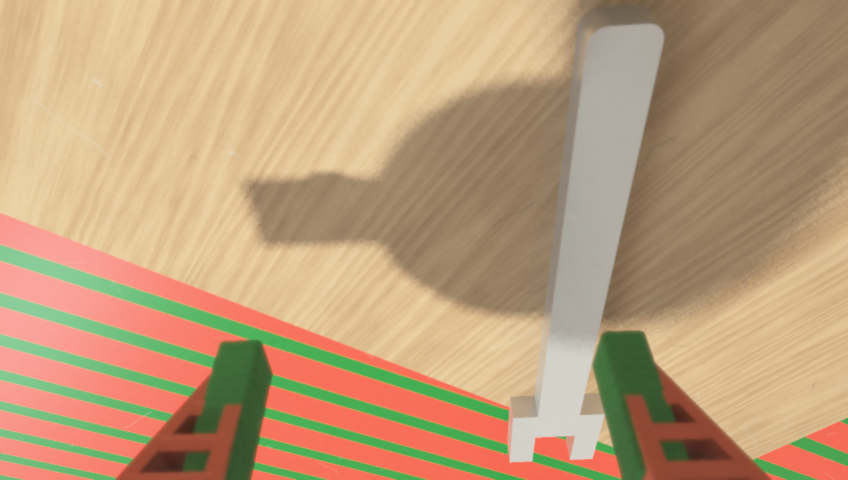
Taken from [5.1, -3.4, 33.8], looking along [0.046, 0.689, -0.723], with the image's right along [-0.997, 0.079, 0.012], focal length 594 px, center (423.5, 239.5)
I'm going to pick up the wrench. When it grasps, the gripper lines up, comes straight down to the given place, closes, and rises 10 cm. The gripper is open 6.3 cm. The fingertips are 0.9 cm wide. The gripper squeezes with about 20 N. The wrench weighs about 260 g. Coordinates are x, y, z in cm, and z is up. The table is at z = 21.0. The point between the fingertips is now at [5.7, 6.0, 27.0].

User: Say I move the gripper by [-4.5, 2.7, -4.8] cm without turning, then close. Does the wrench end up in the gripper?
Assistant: No.
